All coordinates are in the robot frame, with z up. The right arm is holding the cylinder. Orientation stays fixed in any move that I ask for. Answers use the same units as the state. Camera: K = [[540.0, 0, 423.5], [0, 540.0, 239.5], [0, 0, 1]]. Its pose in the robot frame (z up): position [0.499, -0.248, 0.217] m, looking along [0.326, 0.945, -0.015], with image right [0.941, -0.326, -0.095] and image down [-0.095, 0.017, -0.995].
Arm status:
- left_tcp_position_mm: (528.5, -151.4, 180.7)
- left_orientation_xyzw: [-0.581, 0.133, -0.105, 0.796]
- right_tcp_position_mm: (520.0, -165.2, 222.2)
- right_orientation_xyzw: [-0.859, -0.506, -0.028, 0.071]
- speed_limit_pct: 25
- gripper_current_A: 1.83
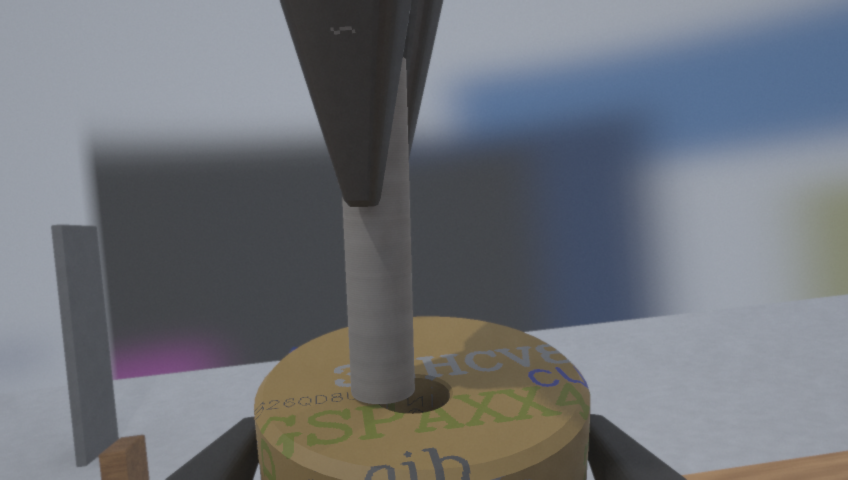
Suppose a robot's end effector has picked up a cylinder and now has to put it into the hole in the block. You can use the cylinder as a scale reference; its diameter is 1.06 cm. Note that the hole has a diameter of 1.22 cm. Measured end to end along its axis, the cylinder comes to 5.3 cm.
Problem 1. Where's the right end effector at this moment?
(520.0, -165.2, 222.2)
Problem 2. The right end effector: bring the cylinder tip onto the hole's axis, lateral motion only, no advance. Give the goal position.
(524.7, -167.0, 221.8)
